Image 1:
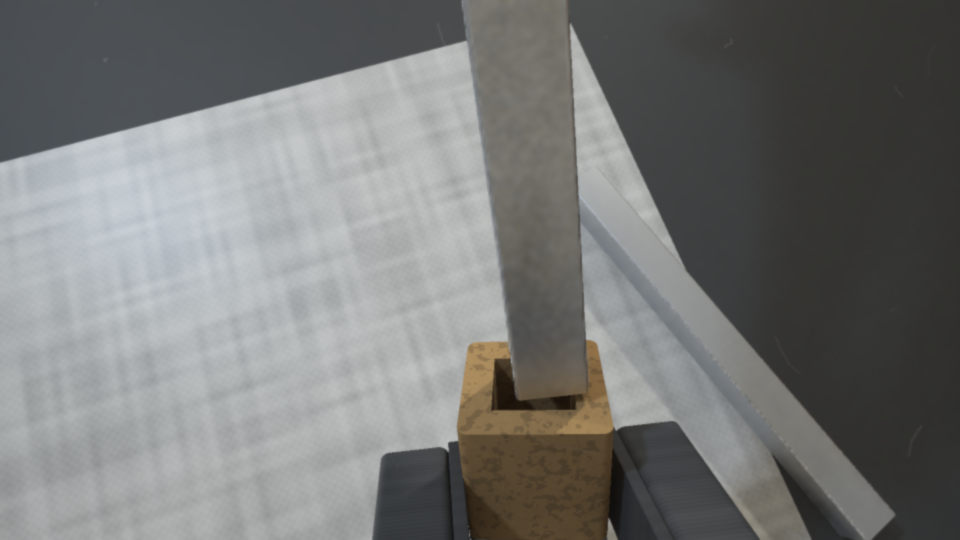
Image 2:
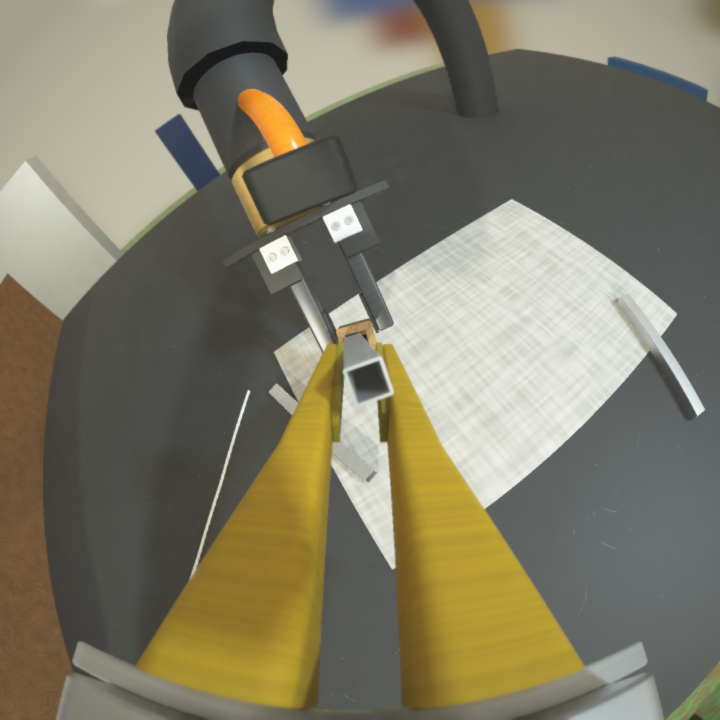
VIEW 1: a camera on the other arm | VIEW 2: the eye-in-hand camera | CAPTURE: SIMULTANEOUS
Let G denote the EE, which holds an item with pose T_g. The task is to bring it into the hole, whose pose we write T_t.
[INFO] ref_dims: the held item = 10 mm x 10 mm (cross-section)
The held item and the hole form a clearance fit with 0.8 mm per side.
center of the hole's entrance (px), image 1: (532, 382)
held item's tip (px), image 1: (548, 372)
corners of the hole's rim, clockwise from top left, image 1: (494, 358), (570, 357), (576, 409), (491, 410)
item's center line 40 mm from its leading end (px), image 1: (521, 89)
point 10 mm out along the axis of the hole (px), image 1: (530, 325)
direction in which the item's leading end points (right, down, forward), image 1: [0.13, 0.86, 0.49]
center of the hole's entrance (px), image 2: (358, 342)
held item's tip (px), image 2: (354, 344)
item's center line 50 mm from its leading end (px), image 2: (358, 354)
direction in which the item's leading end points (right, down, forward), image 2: [-0.05, -0.13, 0.99]
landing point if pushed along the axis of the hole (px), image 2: (354, 343)
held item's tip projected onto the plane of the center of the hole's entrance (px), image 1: (548, 382)
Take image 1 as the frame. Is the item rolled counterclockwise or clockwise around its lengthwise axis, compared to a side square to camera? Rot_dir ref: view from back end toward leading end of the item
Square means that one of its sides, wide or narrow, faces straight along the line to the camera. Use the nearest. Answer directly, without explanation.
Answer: counterclockwise
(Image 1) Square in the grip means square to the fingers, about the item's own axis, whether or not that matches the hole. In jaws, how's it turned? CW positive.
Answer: -19°
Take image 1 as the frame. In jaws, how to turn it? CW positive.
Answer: +19°
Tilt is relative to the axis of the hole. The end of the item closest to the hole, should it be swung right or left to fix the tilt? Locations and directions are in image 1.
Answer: It should be swung left.
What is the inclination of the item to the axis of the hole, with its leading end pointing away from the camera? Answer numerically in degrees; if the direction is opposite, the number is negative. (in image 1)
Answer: +2
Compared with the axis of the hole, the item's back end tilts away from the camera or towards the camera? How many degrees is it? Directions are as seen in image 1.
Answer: towards, 2°
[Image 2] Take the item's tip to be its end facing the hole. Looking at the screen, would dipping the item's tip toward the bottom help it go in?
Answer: No
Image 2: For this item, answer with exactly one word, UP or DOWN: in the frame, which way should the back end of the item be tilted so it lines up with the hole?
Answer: DOWN
